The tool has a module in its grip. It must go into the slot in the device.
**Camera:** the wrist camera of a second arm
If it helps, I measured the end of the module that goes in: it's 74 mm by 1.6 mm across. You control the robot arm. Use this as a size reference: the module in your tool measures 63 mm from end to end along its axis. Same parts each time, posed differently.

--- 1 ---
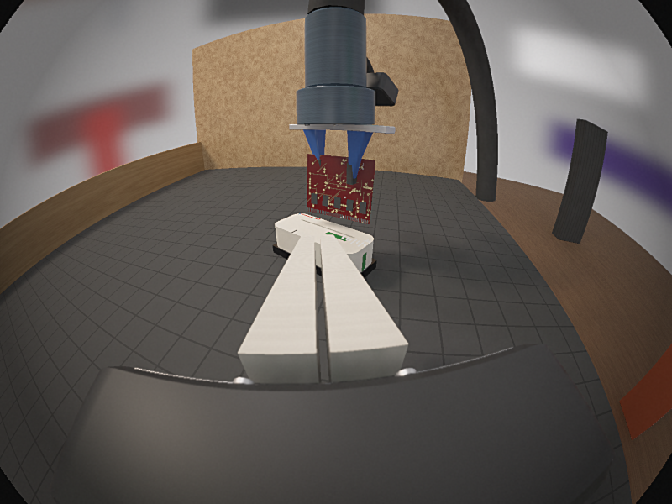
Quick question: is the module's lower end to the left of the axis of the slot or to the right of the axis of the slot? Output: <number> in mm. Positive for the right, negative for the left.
10.9
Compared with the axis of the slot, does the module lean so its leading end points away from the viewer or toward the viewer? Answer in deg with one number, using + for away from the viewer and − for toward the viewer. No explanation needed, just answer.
-3
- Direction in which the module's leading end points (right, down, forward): [-0.04, 0.89, 0.45]
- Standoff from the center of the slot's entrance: 13.4 mm

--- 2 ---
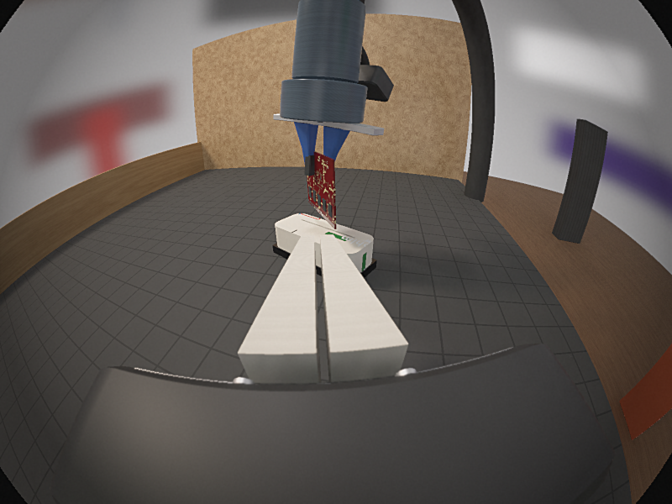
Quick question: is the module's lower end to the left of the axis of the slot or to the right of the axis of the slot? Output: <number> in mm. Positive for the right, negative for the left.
-5.3
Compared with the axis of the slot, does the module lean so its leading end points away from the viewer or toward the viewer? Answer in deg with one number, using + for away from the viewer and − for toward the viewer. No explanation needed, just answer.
3
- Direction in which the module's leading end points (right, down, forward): [0.03, 0.84, 0.55]
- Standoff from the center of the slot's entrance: 18.9 mm

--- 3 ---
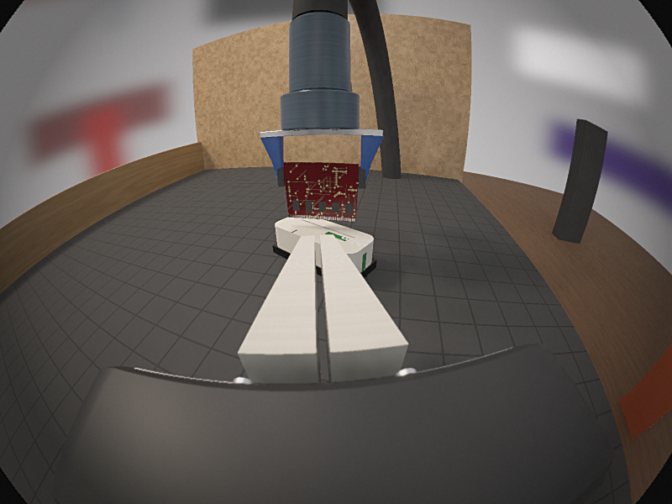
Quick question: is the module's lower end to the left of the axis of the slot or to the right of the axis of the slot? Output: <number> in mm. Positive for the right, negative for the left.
-4.5
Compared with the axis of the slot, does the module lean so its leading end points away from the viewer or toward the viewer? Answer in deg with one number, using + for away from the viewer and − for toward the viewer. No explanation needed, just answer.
7
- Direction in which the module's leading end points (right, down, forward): [0.01, 0.79, 0.61]
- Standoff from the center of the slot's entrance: 8.7 mm

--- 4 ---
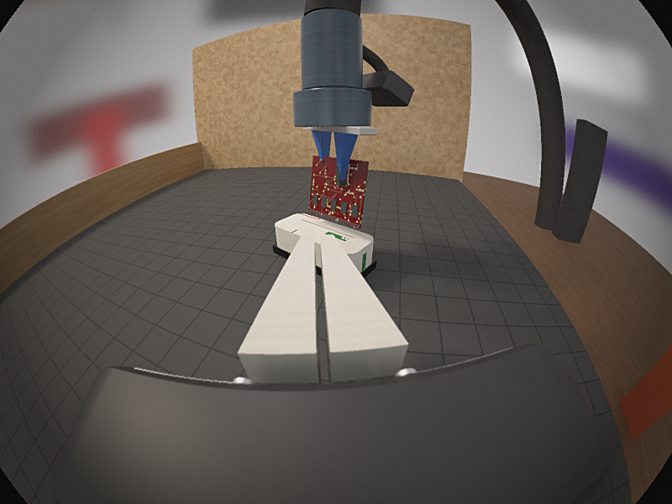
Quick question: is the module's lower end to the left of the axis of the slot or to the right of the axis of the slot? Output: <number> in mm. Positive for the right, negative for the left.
6.8
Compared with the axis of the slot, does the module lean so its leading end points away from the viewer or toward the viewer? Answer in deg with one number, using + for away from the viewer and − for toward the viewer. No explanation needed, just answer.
-8
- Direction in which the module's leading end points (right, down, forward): [-0.09, 0.92, 0.38]
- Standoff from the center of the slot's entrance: 12.4 mm

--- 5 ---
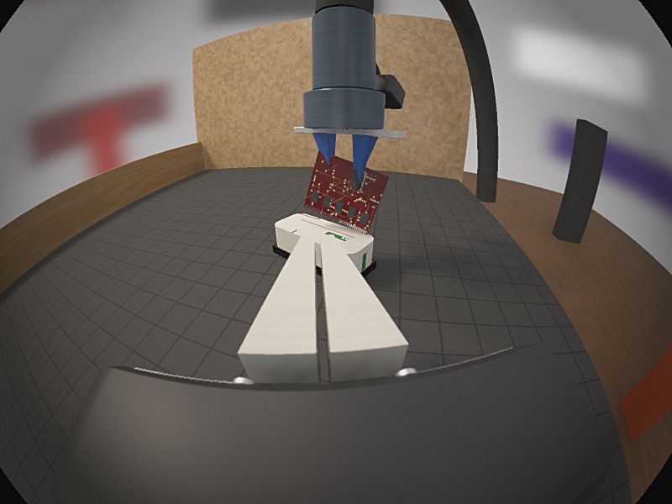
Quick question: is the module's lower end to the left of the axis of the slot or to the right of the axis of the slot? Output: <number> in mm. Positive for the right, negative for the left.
8.8
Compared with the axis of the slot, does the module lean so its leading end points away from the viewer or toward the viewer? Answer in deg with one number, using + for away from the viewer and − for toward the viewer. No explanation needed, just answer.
2
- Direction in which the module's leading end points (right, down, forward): [-0.27, 0.81, 0.52]
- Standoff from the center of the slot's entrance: 11.5 mm

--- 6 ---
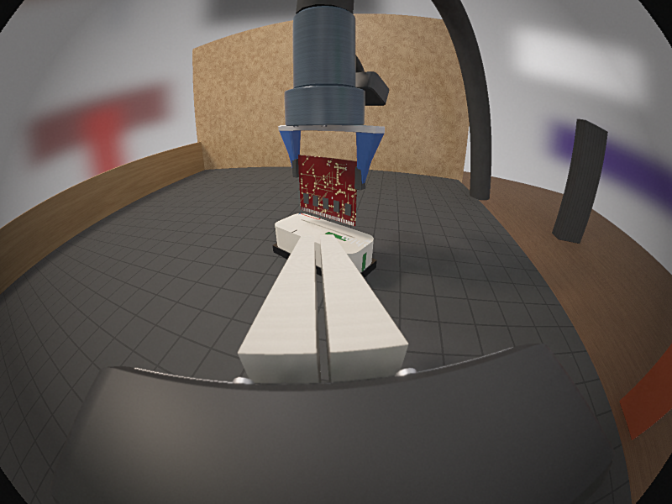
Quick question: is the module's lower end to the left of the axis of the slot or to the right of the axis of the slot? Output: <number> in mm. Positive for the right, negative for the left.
0.0
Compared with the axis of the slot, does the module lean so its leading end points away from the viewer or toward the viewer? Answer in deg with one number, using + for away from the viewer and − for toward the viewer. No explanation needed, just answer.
0
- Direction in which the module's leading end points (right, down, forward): [0.00, 0.86, 0.50]
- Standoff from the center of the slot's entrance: 12.7 mm

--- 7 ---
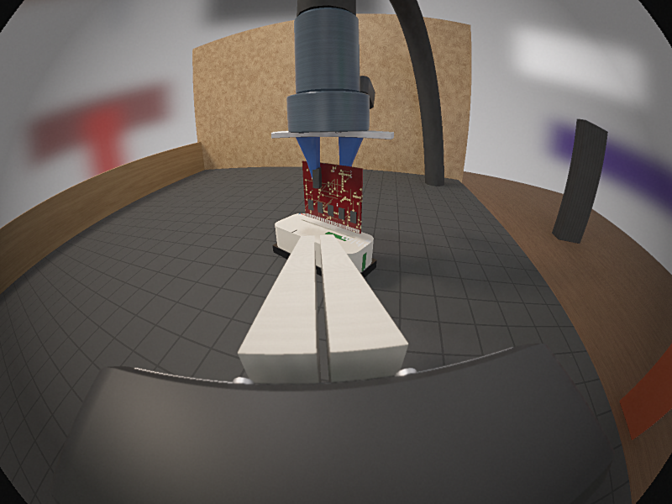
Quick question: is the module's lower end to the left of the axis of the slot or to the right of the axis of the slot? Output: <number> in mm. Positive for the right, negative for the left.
5.2
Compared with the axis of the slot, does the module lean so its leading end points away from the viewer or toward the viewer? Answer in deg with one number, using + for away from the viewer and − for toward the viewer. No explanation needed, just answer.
0
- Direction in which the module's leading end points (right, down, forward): [0.02, 0.86, 0.51]
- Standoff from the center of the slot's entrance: 7.5 mm

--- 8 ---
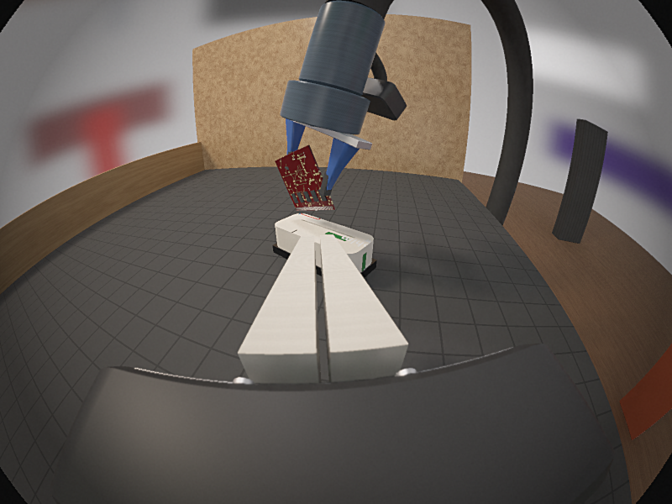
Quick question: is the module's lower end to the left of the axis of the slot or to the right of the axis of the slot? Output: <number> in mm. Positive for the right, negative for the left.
-12.7
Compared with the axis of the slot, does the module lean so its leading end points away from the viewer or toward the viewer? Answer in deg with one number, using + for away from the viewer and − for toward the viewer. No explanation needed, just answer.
-7
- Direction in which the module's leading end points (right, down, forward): [0.36, 0.85, 0.39]
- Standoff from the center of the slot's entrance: 21.1 mm
